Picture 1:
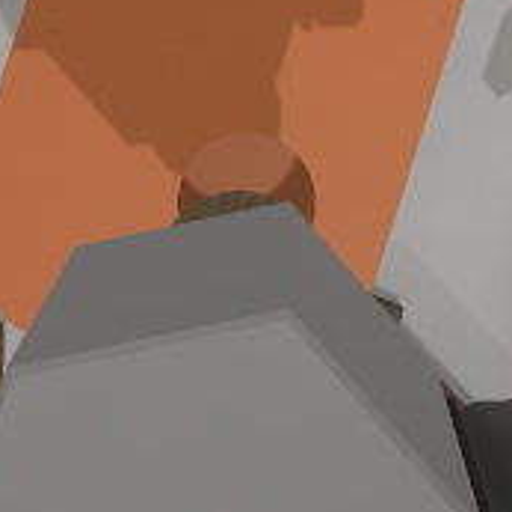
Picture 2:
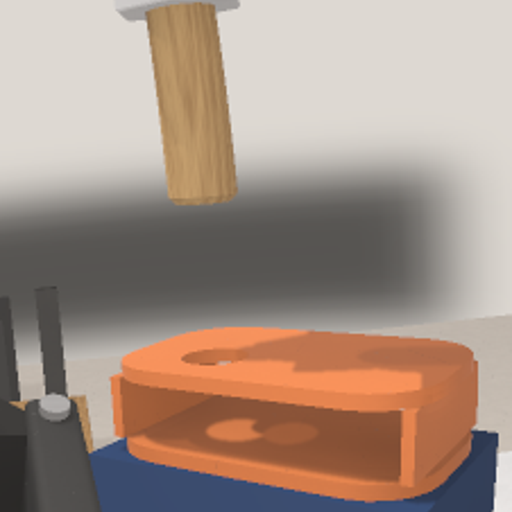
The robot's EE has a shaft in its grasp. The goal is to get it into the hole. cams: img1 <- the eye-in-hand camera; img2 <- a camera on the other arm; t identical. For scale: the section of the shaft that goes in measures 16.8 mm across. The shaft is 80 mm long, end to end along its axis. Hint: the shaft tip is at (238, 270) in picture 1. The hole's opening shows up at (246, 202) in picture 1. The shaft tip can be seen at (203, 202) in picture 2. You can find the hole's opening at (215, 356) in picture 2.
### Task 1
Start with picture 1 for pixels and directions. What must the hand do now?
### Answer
It's lined up and straight, so push it straight in.
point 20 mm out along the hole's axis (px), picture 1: (242, 236)
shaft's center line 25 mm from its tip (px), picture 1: (230, 335)
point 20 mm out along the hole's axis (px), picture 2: (209, 275)
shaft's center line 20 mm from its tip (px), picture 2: (194, 119)
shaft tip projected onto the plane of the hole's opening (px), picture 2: (215, 356)
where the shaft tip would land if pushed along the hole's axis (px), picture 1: (247, 201)
